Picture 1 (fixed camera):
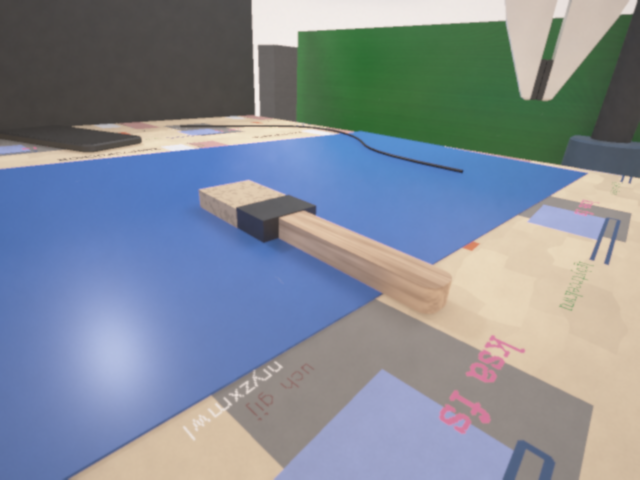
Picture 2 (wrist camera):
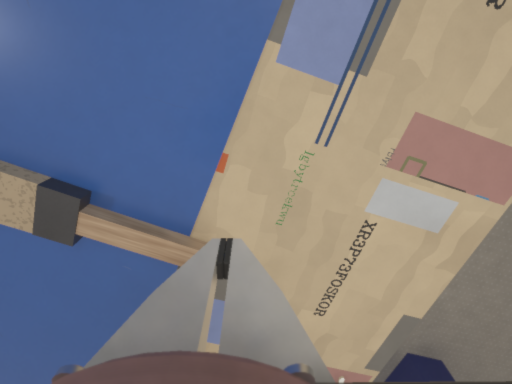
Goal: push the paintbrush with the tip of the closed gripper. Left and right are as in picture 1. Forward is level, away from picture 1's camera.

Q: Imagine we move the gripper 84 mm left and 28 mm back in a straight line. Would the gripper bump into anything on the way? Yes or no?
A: No
